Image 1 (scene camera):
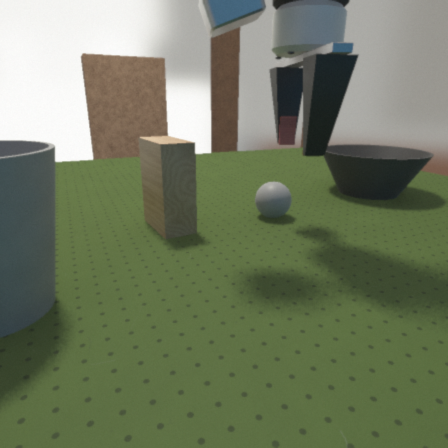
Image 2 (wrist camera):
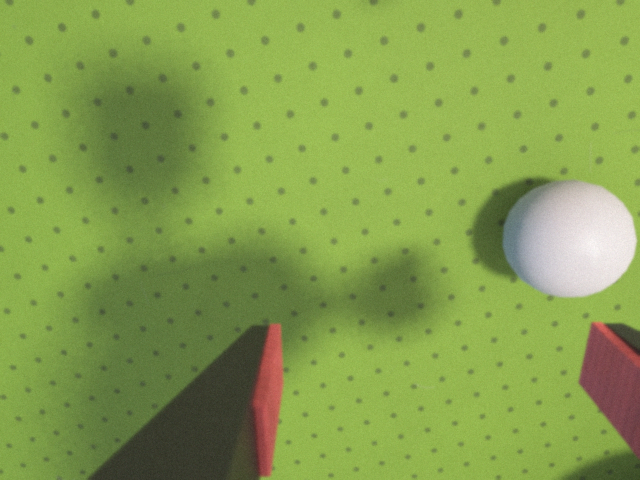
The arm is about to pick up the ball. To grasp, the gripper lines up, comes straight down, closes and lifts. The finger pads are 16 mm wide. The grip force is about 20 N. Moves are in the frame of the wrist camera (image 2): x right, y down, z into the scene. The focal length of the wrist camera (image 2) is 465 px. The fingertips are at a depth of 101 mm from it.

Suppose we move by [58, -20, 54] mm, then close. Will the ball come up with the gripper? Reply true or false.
true

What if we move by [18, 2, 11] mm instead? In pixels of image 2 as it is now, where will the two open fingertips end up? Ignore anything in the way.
[358, 349] and [630, 348]

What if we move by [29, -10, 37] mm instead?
[389, 291] and [611, 289]

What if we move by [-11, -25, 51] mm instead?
[260, 240] and [459, 238]

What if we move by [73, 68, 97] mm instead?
[471, 456] and [625, 456]

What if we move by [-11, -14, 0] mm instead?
[230, 287] and [530, 285]
